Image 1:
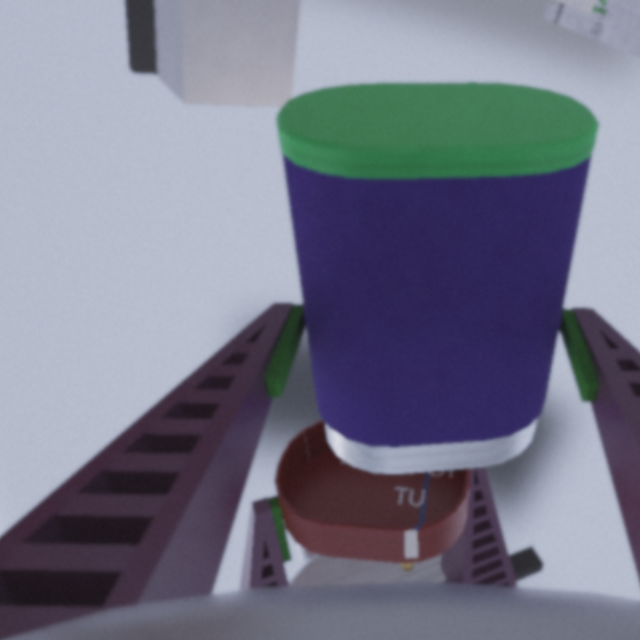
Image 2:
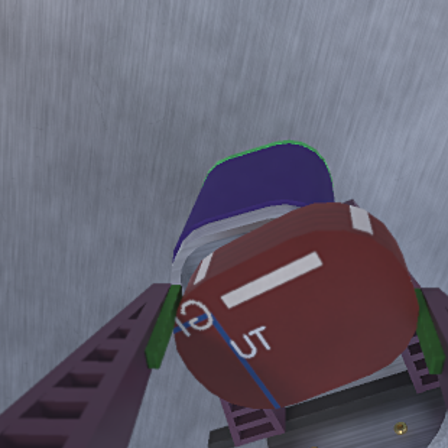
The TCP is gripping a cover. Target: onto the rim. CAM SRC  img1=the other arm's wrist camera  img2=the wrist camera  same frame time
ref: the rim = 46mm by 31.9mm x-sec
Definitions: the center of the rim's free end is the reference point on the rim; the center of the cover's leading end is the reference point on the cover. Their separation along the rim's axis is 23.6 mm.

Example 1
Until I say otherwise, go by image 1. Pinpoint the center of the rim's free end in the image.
[430, 414]

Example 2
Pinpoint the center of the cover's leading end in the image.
[373, 467]

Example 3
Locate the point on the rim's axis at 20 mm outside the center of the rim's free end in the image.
[429, 474]

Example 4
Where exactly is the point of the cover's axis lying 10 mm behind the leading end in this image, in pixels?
[375, 491]

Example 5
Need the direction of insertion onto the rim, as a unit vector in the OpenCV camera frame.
[0.02, -0.79, -0.61]

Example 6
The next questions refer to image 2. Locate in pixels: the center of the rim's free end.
[255, 280]

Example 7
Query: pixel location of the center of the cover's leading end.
[294, 294]

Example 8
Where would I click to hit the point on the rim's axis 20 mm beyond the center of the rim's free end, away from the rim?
[248, 322]

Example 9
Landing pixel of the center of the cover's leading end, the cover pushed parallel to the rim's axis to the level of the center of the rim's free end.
[295, 246]

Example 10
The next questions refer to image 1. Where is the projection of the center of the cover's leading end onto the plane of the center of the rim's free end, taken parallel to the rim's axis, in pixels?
[369, 398]

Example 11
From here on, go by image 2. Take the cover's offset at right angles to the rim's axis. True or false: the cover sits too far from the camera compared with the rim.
False

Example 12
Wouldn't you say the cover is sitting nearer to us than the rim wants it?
Yes

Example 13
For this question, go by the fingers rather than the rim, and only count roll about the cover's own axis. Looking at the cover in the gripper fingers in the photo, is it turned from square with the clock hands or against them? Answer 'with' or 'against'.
against

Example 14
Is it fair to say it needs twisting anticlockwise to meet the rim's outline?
No

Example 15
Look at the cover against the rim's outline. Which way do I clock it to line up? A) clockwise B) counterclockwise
A

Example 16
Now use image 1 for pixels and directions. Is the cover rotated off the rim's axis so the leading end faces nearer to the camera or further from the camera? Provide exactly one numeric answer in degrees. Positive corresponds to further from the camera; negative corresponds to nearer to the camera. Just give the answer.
-1.3

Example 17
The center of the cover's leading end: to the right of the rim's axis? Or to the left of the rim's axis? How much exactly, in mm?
Left, 13.8 mm

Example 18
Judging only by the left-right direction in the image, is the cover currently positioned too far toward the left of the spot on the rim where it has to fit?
Yes
